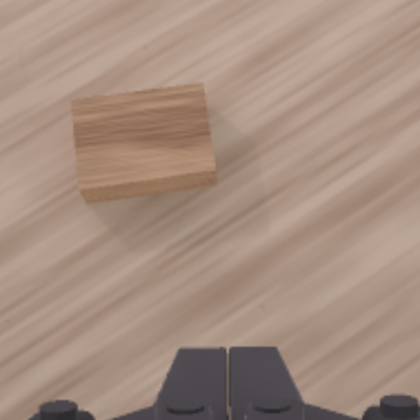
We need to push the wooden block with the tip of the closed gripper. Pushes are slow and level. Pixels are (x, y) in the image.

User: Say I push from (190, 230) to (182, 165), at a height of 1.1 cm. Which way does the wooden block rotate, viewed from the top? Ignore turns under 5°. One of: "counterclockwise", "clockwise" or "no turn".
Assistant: counterclockwise
